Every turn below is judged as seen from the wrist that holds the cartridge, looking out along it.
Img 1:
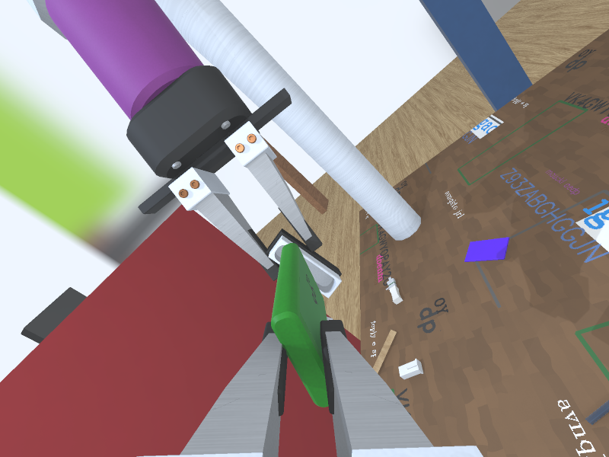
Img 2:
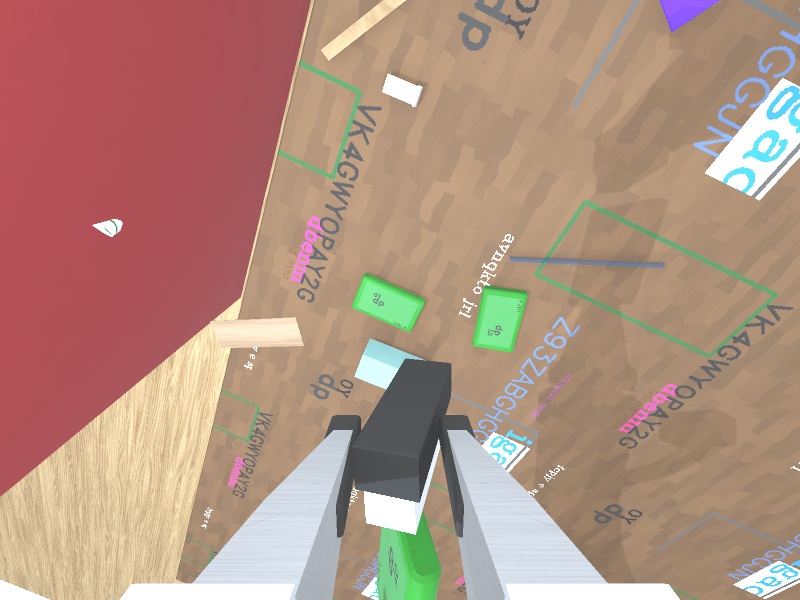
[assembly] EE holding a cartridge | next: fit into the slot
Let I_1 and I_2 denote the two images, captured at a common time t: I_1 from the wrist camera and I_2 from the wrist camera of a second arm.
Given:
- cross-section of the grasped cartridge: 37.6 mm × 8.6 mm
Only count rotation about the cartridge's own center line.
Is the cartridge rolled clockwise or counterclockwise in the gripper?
counterclockwise
